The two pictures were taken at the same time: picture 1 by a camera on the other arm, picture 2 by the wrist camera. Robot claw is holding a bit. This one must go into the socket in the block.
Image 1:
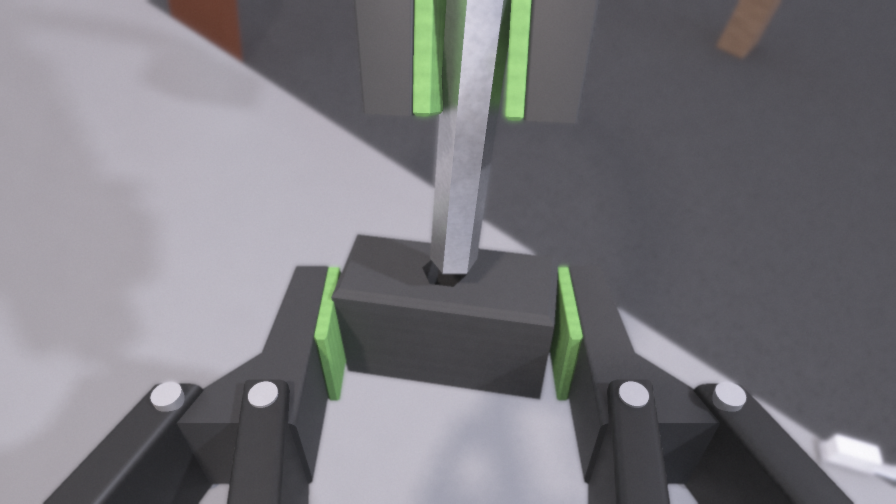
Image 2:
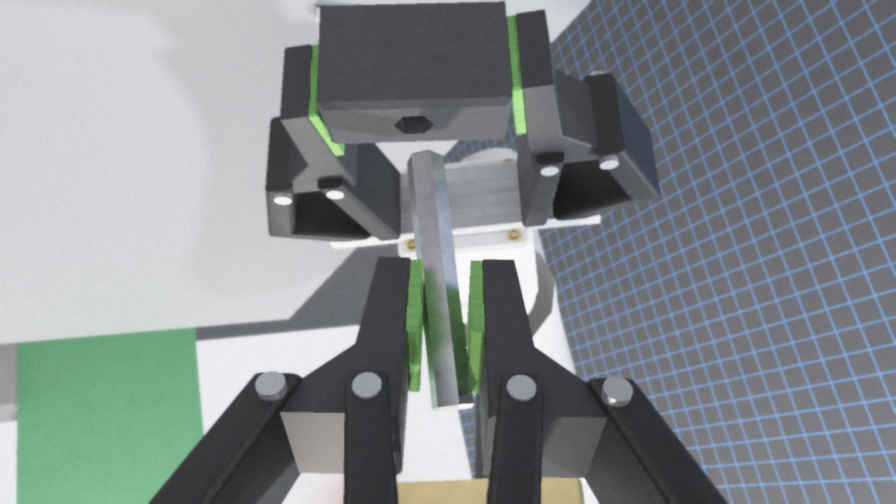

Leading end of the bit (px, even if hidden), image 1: [453, 260]
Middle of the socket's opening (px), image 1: [445, 270]
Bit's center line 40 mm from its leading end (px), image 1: [475, 52]
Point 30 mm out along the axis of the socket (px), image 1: [443, 137]
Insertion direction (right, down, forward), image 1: [0.01, 0.71, 0.71]
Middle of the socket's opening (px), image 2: [414, 125]
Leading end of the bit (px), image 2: [424, 157]
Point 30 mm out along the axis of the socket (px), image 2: [416, 254]
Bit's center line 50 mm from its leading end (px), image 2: [449, 383]
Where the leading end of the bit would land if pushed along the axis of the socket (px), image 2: [423, 131]
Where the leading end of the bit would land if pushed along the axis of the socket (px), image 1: [453, 283]
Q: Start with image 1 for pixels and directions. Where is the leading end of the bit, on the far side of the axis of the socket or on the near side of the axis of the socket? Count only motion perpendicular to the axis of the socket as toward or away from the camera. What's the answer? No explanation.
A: Near side
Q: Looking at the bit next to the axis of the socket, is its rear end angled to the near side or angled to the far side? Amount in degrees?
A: Near side, 1°
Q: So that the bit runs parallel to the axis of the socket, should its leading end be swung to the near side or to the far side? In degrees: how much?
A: Near side, 1°
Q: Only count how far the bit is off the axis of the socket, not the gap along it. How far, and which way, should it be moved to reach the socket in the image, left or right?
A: 1.5 mm left
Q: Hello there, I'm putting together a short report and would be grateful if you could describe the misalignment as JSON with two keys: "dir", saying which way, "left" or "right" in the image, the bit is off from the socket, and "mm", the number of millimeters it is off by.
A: {"dir": "right", "mm": 1.5}
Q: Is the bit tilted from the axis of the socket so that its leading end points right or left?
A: Left
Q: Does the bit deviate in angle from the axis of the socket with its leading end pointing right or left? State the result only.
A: Left
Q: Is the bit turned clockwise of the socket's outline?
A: No.
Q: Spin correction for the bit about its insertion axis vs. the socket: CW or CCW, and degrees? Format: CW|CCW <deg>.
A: CW 13
